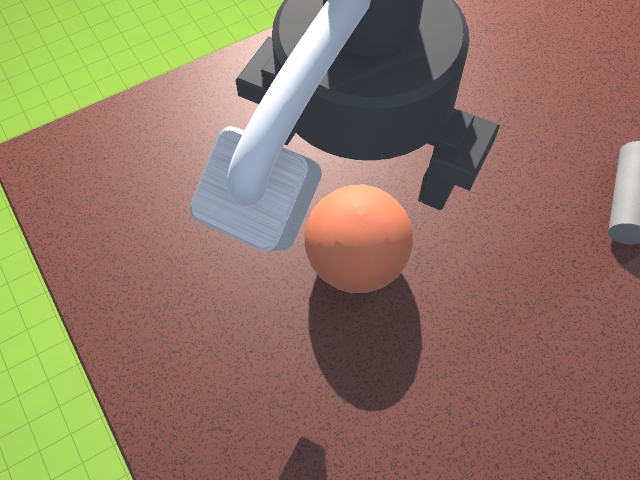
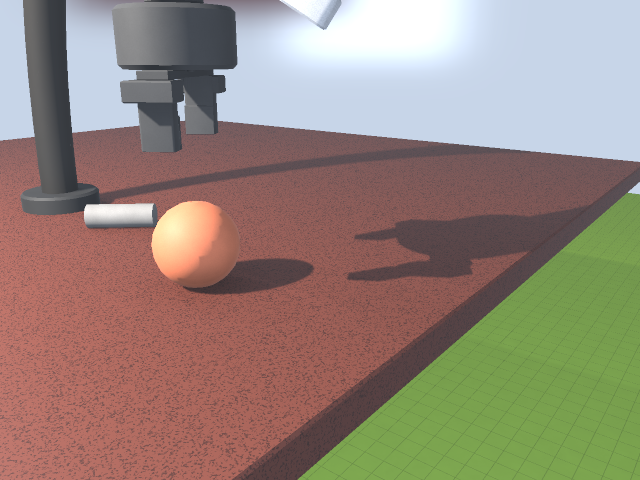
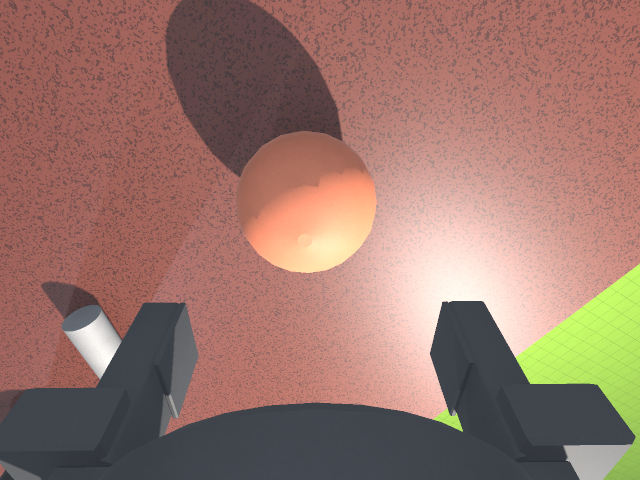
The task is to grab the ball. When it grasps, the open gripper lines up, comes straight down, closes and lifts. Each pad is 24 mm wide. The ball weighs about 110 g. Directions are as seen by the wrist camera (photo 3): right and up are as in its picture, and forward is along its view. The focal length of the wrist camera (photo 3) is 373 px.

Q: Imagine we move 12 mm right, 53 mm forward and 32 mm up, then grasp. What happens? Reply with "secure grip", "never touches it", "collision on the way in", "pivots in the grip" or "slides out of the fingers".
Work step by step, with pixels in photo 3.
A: Open fingertips: [257, 232] and [425, 232]
Their height above the table: 56 mm
Way in: a finger hits the ball at [254, 231].
Answer: collision on the way in
